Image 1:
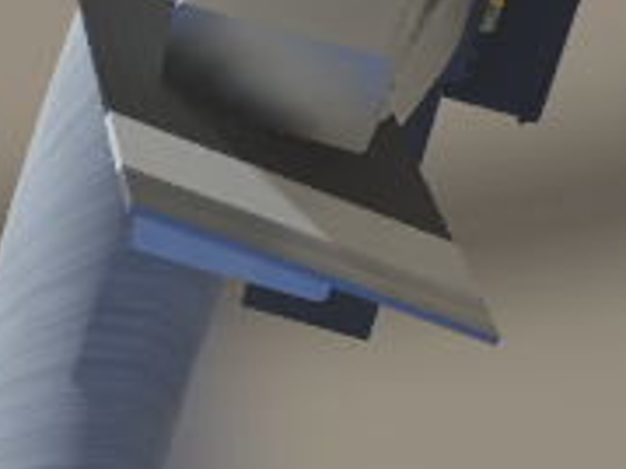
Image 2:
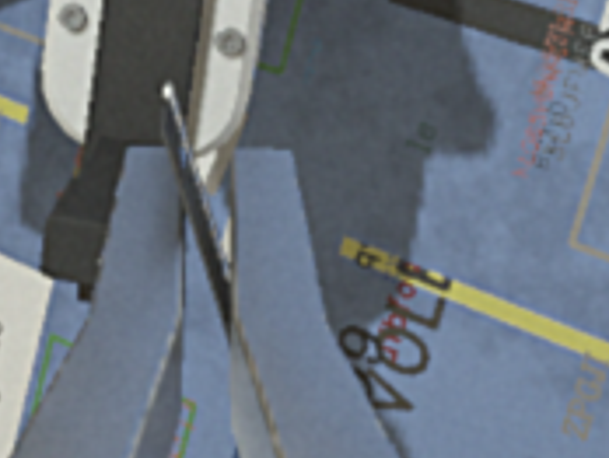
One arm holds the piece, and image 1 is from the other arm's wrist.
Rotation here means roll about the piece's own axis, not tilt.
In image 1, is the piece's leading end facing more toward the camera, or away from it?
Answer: toward

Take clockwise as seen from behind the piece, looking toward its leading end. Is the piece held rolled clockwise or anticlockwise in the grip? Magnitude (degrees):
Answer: 18.0° anticlockwise

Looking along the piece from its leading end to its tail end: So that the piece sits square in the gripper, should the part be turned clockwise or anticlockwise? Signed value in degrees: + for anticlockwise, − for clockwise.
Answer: 18.0

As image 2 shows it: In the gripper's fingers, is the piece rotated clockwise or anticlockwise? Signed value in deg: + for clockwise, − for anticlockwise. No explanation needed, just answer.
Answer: -18.0

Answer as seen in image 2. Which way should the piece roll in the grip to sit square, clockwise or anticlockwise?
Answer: clockwise
